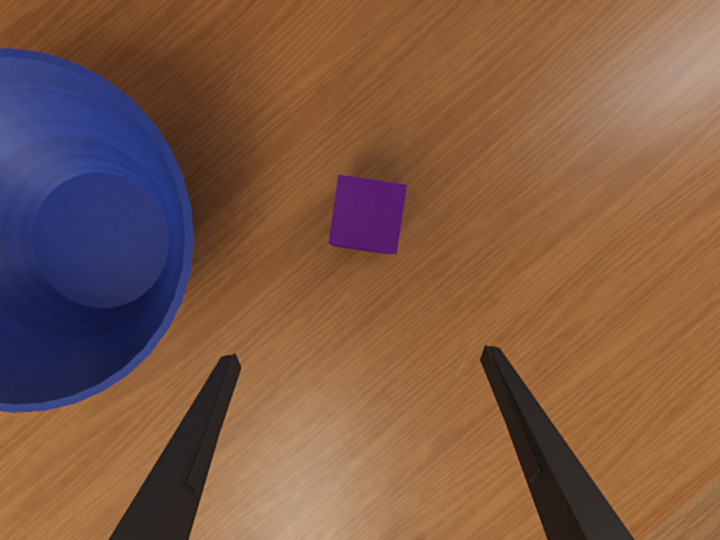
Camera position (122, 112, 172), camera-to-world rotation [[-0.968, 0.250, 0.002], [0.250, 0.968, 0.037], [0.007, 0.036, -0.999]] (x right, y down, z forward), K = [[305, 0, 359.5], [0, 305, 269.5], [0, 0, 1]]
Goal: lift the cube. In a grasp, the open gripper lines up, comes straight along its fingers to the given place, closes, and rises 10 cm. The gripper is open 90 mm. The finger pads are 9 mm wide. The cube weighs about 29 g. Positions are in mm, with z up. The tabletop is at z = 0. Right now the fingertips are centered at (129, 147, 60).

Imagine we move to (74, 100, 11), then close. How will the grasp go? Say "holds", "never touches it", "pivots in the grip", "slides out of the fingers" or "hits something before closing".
hits something before closing

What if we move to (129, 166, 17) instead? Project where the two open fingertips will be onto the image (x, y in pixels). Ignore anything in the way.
(282, 368) and (457, 362)

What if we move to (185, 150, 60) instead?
(95, 406) and (338, 398)
